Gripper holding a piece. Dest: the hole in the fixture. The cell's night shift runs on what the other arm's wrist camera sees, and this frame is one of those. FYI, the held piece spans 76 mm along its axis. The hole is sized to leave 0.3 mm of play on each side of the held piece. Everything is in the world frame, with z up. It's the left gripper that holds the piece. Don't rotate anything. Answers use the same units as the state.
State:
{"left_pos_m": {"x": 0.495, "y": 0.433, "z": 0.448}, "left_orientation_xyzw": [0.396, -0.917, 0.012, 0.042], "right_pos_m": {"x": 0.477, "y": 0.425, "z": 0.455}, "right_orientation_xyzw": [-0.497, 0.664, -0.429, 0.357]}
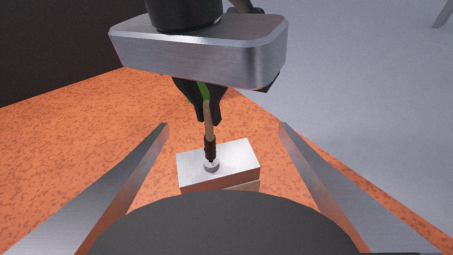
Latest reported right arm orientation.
[-0.497, 0.664, -0.429, 0.357]
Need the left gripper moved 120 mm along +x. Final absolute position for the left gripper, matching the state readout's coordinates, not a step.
{"x": 0.615, "y": 0.433, "z": 0.448}
